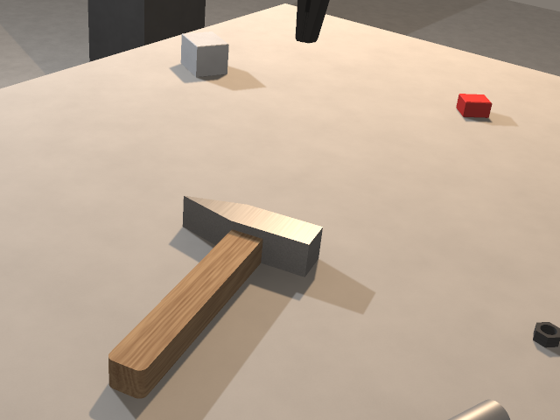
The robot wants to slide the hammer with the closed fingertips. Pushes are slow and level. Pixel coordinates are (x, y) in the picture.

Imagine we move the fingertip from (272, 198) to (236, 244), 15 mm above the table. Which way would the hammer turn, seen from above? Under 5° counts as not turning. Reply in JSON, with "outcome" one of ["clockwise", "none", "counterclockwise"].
{"outcome": "counterclockwise"}
